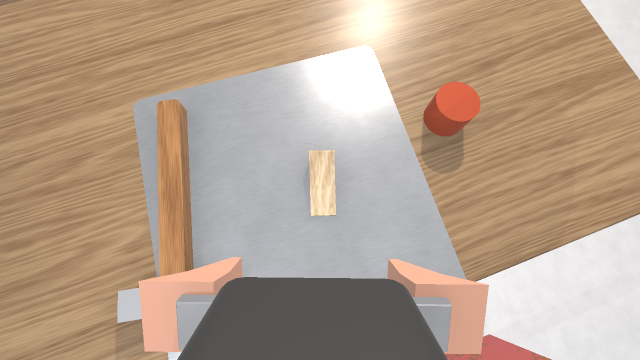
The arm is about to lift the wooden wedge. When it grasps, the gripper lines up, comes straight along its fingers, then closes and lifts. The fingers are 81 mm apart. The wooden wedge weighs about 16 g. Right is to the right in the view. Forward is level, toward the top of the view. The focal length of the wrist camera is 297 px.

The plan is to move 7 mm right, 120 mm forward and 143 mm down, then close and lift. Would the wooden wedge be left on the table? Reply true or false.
false
